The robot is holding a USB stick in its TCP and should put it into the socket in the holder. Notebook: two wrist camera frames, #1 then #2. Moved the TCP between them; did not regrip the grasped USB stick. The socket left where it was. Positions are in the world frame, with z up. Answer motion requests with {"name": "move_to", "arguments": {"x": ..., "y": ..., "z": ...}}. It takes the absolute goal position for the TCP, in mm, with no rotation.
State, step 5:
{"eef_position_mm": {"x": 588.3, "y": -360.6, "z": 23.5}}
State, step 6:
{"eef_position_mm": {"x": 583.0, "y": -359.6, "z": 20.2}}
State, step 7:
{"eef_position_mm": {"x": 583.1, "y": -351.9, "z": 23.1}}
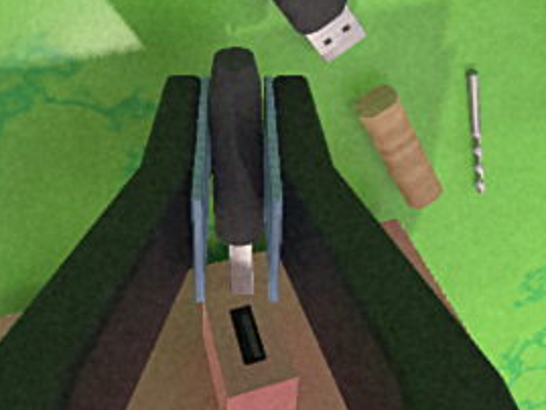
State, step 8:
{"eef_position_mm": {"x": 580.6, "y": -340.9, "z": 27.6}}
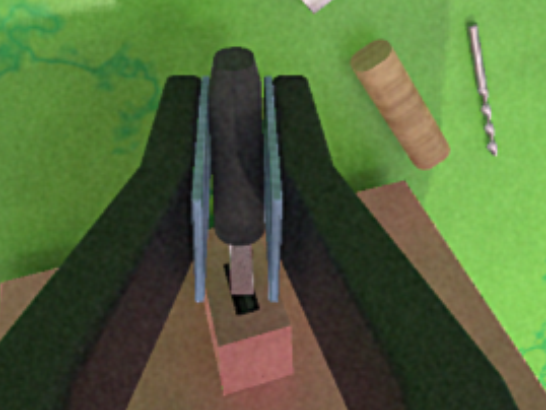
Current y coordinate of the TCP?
-340.9
